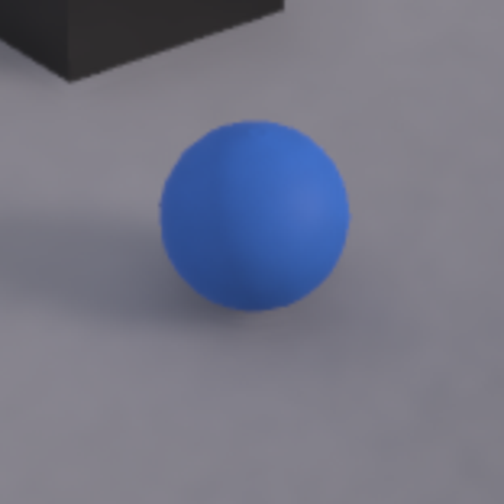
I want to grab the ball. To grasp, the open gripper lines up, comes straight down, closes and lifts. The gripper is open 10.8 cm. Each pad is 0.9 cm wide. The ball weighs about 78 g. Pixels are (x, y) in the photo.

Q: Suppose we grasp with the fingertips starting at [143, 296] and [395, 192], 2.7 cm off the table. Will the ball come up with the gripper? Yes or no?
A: Yes
